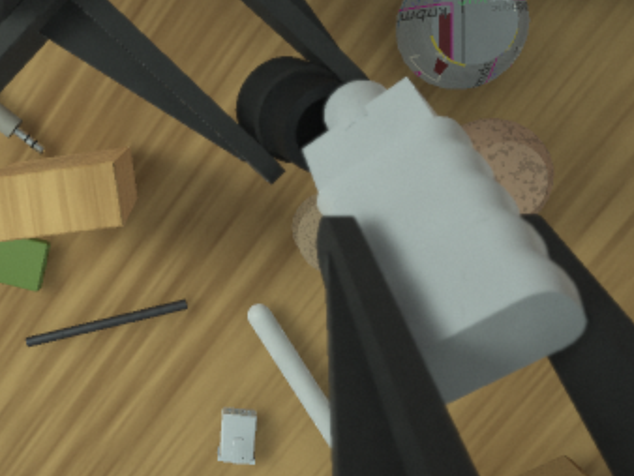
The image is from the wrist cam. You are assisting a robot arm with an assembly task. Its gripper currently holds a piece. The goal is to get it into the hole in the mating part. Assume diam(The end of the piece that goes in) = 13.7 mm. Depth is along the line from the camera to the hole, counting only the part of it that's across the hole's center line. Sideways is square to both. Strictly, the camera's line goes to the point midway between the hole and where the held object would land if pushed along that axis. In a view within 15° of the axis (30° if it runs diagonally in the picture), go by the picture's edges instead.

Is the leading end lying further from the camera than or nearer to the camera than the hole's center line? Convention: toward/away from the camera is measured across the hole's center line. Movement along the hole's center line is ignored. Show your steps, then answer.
Leading end at (356, 108), hole at (327, 129)
Gap along the axis ≈ 2.9 mm
Pushed straight in, it lands at (349, 105)
Its miss has a component of 7.5 px further from the camera
Scale that way ≈ 4.1 px/mm
Offset = 7.5 / 4.1 = 1.8 mm
Answer: Further

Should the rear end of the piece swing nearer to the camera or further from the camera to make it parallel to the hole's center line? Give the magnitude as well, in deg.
4° further

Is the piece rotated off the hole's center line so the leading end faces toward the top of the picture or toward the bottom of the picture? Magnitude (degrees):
19° up
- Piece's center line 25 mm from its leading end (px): (392, 177)
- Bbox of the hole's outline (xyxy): [296, 97, 357, 160]
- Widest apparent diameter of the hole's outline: 67 px
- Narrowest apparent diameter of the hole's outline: 56 px
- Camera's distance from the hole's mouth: 17.3 cm
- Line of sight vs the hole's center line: 32°
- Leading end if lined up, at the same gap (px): (333, 133)
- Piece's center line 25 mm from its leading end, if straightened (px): (428, 141)
